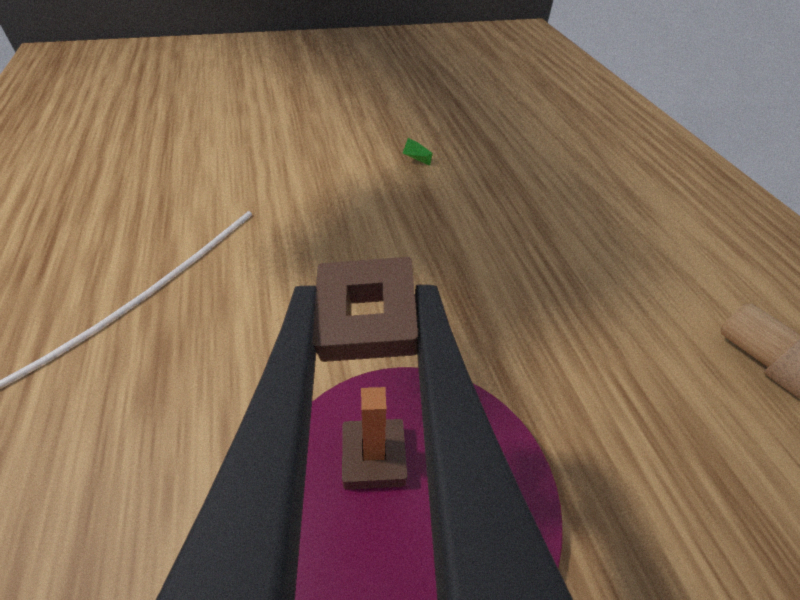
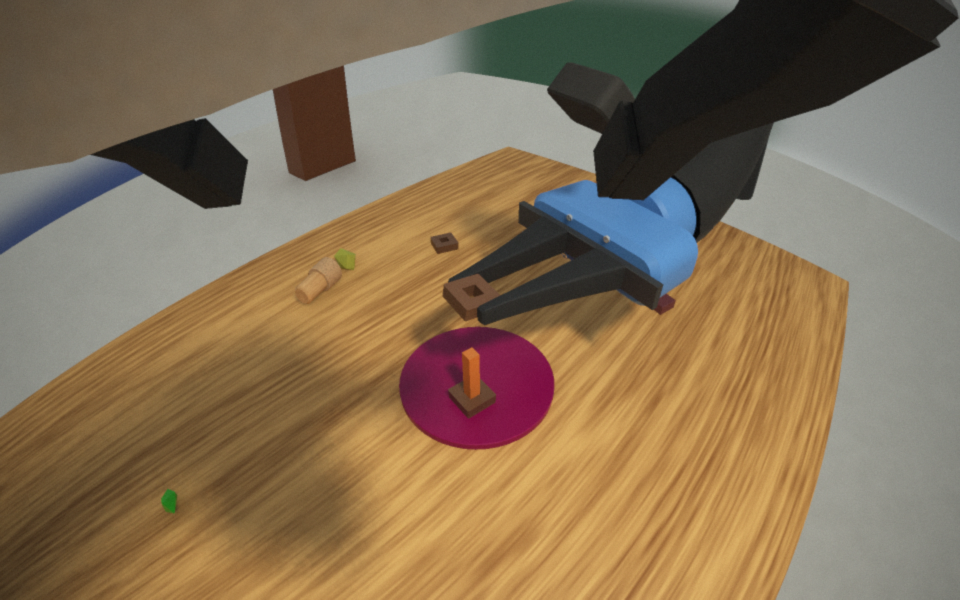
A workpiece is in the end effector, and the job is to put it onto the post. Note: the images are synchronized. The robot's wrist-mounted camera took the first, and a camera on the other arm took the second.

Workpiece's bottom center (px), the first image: (368, 317)
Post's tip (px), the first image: (373, 398)
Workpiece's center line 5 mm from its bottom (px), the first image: (366, 306)
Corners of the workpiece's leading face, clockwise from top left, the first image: (324, 282), (412, 276), (419, 355), (319, 362)
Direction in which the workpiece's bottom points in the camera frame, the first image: [0.06, 0.56, 0.83]
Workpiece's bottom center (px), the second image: (470, 302)
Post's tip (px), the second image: (470, 353)
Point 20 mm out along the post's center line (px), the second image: (469, 330)
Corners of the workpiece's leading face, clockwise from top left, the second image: (441, 295), (476, 284), (500, 309), (465, 322)
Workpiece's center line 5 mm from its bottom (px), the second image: (472, 295)
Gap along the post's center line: 42.9 mm
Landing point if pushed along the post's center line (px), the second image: (472, 354)
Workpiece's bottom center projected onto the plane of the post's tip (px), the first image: (370, 399)

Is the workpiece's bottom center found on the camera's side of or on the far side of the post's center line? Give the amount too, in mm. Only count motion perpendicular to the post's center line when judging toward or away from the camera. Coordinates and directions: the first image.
Camera's side, 0.6 mm

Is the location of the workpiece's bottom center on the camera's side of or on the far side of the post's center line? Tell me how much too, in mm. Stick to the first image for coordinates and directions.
Camera's side, 0.6 mm

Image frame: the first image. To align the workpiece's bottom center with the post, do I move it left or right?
Right

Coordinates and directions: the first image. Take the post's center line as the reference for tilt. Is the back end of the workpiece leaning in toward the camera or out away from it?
toward

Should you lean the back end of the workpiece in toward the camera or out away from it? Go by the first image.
away

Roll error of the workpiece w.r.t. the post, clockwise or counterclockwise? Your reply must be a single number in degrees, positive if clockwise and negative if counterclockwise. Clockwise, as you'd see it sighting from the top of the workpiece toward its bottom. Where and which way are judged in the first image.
+1

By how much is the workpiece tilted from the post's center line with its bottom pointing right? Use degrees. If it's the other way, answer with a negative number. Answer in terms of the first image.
+6

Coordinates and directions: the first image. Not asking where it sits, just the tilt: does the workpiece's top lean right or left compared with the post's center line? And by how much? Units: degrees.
Left, 6°

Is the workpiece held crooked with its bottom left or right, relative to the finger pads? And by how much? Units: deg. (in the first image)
Right, 6°

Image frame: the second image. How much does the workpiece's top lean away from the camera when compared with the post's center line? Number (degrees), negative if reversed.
-1
